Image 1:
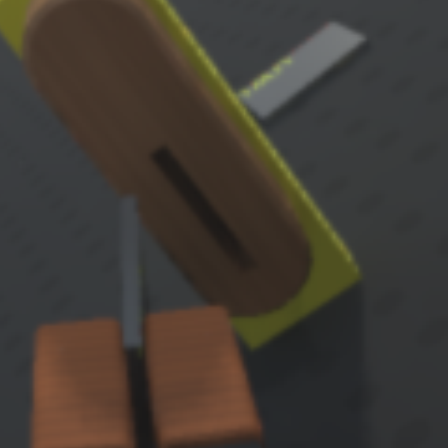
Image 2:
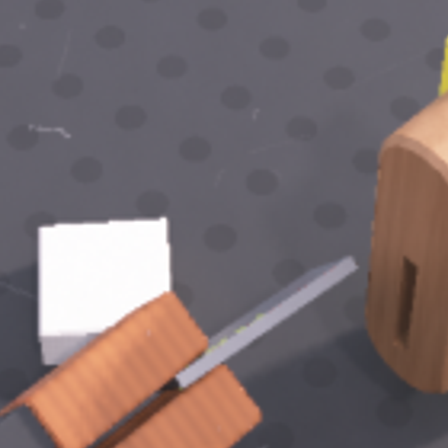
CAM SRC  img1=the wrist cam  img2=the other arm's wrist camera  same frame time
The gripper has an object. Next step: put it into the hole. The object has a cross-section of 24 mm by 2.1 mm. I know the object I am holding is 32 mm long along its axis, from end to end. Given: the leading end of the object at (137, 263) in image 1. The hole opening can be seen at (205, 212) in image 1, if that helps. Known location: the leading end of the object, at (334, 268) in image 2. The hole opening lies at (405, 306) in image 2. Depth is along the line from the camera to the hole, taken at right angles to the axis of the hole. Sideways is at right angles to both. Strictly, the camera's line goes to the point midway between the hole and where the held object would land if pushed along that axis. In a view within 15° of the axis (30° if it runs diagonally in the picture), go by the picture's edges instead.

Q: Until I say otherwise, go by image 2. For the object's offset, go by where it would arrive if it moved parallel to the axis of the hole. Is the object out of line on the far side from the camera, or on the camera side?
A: On the far side from the camera, 4 mm.
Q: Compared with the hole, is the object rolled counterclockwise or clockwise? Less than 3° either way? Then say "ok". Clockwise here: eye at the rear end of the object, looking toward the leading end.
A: Clockwise
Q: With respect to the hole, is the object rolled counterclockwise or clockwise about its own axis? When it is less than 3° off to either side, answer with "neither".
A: Clockwise
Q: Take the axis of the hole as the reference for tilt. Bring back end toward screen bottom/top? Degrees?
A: Toward screen bottom, 5°
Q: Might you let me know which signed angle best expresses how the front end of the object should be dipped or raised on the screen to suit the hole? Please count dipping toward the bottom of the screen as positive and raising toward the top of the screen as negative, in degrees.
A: -5°
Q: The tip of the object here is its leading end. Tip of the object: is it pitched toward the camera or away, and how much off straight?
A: Toward, 9°
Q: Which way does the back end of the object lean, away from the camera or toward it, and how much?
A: Away from the camera, 9 degrees.
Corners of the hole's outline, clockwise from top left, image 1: (148, 155), (165, 144), (258, 266), (243, 276)
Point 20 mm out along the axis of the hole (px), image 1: (224, 274)
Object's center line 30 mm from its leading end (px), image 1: (141, 407)
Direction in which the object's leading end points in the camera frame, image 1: [-0.03, -0.36, 0.93]
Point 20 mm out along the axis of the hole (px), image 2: (312, 385)
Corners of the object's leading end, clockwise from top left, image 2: (312, 269), (351, 255), (359, 267), (319, 280)
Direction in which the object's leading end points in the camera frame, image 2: [0.81, -0.50, 0.31]
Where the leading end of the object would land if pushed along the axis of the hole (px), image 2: (349, 255)
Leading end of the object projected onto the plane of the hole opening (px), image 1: (135, 253)
